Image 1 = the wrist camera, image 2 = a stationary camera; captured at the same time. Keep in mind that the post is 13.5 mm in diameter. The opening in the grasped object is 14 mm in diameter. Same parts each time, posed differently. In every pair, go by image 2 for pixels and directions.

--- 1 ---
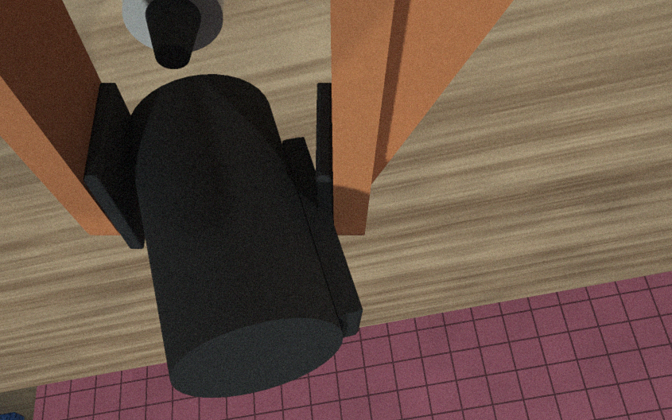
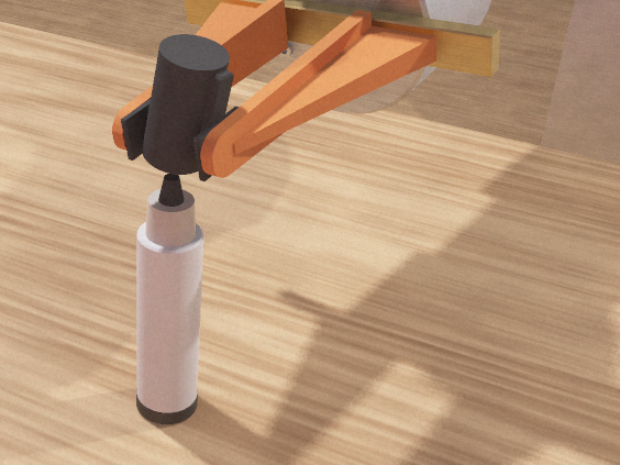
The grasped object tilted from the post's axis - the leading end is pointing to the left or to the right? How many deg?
8° left
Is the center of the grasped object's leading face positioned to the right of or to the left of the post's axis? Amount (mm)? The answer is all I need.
0.6 mm right
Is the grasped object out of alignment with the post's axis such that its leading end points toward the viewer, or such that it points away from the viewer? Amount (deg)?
7° away
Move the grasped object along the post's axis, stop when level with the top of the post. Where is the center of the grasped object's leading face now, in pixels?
(174, 184)

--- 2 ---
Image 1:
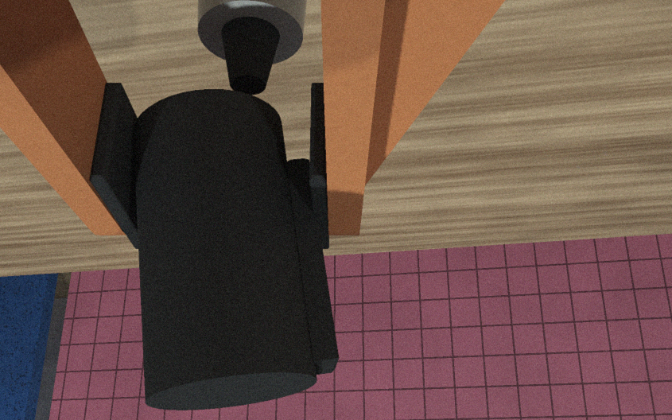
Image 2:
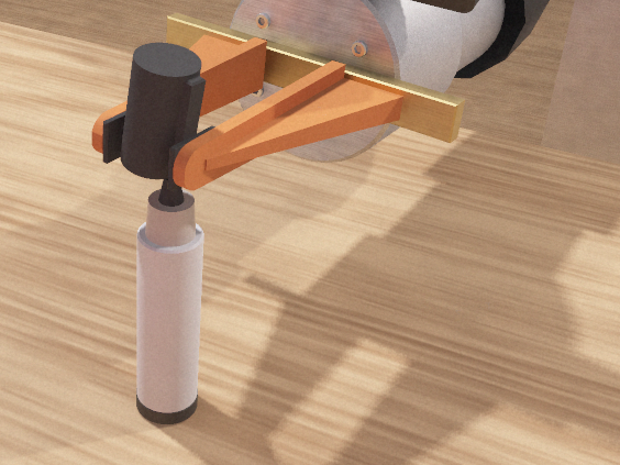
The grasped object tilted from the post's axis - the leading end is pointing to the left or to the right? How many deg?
7° left
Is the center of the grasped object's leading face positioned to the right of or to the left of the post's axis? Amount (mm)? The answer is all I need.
5.1 mm left
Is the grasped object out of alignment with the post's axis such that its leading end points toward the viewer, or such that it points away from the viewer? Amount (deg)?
5° away
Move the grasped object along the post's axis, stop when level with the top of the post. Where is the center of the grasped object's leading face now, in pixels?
(152, 175)
